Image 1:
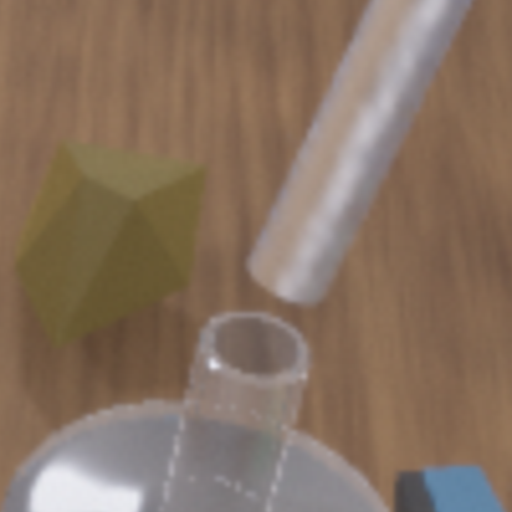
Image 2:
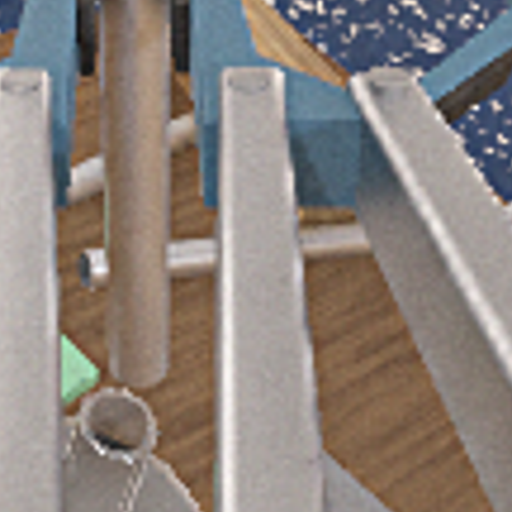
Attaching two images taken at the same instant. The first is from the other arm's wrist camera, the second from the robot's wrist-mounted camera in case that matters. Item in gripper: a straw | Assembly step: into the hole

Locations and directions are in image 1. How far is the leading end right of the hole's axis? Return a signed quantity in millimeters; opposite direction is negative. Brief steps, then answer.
Leading end at (286,278), hole at (255,345)
Gap along the axis ≈ 12.6 mm
Pushed straight in, it lands at (267,355)
Its miss has a component of 13.4 px right
Scale that way ≈ 7.9 px/mm
Offset = 13.4 / 7.9 = 1.7 mm
Answer: 1.7
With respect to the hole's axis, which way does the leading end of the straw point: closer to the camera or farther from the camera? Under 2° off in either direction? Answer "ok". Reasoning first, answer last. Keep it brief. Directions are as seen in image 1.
If it were straight, the straw would be seen about 53° from end-on
It's seen about 64° from end-on
Its top leans 64 - 53 = 11° farther from the camera, so its leading end points closer to the camera
Answer: Closer
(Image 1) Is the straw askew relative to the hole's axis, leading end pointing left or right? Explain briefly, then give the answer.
Leading end at (286,278)
30 mm back along its center line: (387,70)
If it were straight, that would be at (335,74)
The difference has a component of 50.3 px right
At about 8.71 px/mm, that's 50.3 / 8.71 = 5.8 mm
Its top leans asin(5.8 / 30) = 11° that way, so its leading end points left
Answer: Left
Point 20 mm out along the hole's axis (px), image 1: (285,221)
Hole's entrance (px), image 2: (118,422)
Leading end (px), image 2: (138,363)
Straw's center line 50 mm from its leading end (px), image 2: (134,117)
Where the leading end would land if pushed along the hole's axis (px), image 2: (120,412)
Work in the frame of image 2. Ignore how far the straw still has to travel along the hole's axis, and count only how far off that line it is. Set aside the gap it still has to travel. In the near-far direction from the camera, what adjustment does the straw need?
Move it nearer the camera.
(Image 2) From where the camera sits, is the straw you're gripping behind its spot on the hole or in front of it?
Behind
